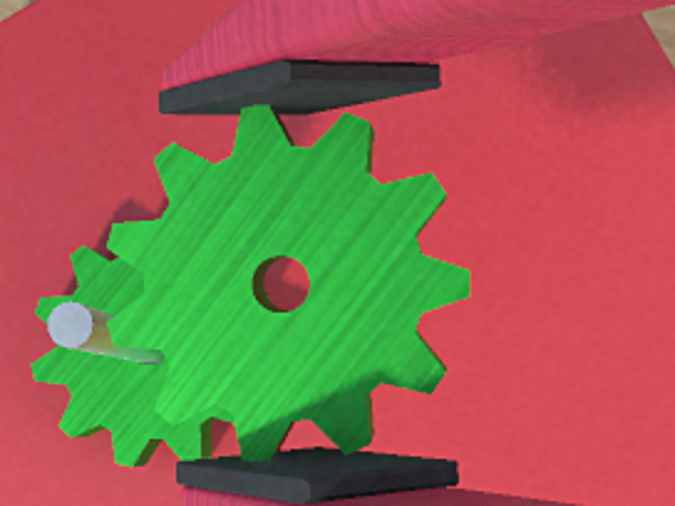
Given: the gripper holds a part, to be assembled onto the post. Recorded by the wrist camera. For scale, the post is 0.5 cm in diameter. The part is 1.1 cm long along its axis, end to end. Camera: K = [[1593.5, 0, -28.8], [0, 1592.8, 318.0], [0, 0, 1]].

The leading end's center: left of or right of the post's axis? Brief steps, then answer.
Leading end at (290, 283), post at (70, 324)
Gap along the axis ≈ 8.2 mm
Pushed straight on, it lands at (298, 290)
Its miss has a component of 228.3 px right
Scale that way ≈ 9.27 px/mm
Offset = 228.3 / 9.27 = 24.6 mm
Final answer: right
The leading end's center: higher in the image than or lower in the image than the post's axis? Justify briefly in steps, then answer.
Leading end at (290, 283), post at (70, 324)
Gap along the axis ≈ 8.2 mm
Pushed straight on, it lands at (298, 290)
Its miss has a component of 29.9 px up in the image
Scale that way ≈ 9.28 px/mm
Offset = 29.9 / 9.28 = 3.2 mm
Final answer: higher
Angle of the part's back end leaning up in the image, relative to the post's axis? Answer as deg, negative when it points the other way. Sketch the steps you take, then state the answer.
Leading end at (290, 283)
10 mm back along its center line: (281, 284)
If it were straight, that would be at (281, 274)
The difference has a component of 9.4 px down in the image
At about 10.55 px/mm, that's 9.4 / 10.55 = 0.9 mm
Its back end leans asin(0.9 / 10) = 5° that way, so its leading end points up in the image
Final answer: -5
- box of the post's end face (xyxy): [47, 301, 92, 347]
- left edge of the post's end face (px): (47, 325)
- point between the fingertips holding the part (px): (239, 284)
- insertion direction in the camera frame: [0.28, 0.06, 0.96]
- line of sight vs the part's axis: 5°
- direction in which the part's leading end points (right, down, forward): [0.28, -0.03, 0.96]
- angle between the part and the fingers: 42°
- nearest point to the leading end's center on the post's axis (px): (52, 320)
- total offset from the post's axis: 24.8 mm
